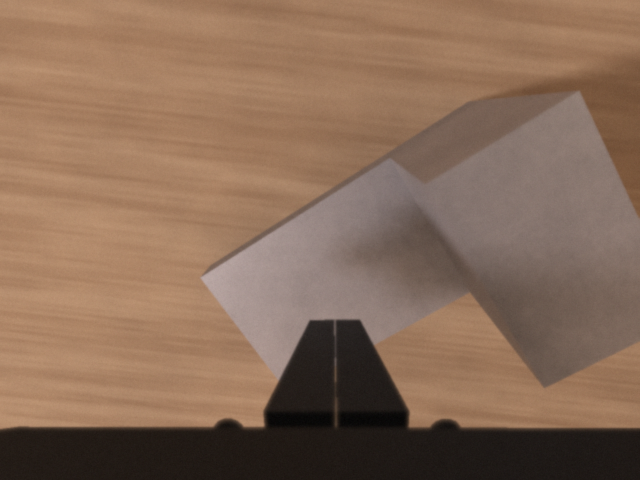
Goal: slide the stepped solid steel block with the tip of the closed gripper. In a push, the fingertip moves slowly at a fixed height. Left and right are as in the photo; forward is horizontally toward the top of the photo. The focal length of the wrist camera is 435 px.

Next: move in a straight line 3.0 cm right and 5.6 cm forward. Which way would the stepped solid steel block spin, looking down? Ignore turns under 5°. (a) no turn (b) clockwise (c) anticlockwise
b

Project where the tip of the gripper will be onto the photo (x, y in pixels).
(460, 119)

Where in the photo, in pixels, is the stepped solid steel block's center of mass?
(438, 239)

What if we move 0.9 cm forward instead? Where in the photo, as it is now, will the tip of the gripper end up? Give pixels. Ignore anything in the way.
(335, 295)

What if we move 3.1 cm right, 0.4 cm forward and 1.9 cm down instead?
(432, 286)

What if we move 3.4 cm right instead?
(455, 327)

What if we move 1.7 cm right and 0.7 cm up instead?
(397, 338)

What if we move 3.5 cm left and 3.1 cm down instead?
(236, 283)

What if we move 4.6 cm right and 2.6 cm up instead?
(542, 383)
